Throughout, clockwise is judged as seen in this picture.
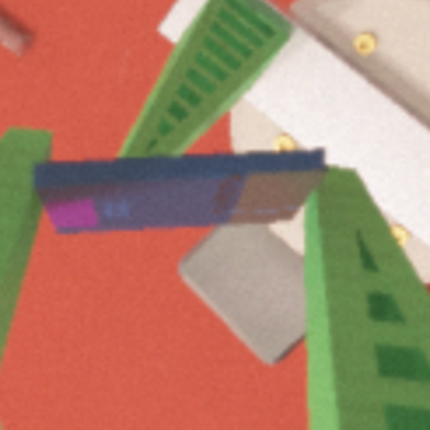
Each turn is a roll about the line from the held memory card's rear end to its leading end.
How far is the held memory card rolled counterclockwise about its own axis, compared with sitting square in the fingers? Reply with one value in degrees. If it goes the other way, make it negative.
10
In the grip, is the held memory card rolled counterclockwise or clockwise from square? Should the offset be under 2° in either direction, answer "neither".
counterclockwise
